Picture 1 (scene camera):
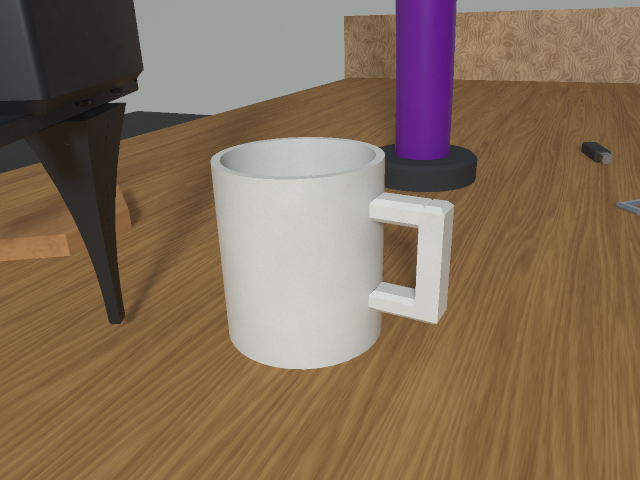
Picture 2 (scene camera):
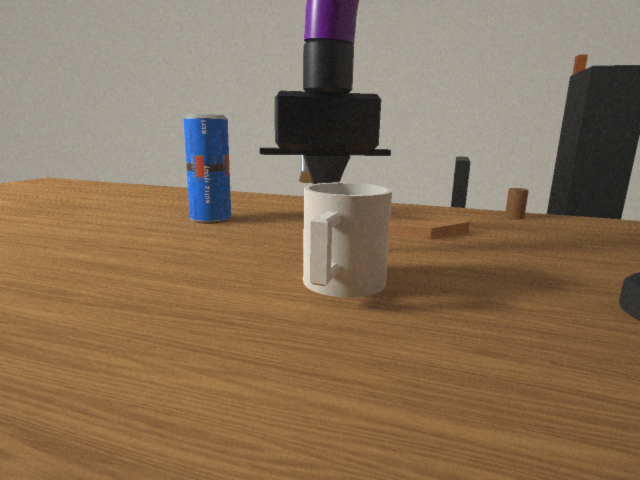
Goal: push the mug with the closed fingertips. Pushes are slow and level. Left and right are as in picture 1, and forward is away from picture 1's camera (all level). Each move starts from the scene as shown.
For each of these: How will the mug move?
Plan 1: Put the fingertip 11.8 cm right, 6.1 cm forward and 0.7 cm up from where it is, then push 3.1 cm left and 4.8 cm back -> It slides, and turns counterclockwise by about 15° (seen from above).
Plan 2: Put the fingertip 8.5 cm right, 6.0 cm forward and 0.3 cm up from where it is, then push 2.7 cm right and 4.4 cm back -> It slides, and turns clockwise by about 30° (seen from above).
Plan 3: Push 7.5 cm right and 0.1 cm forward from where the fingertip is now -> It slides along with almost no turn.
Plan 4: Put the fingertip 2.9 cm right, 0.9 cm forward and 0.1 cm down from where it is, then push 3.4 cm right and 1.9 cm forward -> It slides, and turns clockwise by about 20° (seen from above).
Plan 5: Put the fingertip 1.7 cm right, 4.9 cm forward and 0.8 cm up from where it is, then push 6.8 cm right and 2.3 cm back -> It slides, and turns clockwise by about 20° (seen from above).
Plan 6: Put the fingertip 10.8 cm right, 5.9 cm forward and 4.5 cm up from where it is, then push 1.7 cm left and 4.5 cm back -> It slides along with almost no turn.
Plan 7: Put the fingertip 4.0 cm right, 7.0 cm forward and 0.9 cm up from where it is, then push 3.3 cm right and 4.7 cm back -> It slides along with almost no turn.
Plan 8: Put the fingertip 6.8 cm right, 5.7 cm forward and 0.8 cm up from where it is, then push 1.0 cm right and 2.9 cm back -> It slides along with almost no turn.
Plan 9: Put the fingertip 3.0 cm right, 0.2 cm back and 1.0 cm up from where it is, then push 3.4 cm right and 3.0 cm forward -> It slides, and turns clockwise by about 25° (seen from above).
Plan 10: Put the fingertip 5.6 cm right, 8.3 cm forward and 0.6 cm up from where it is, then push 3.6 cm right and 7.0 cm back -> It slides, and turns clockwise by about 15° (seen from above).
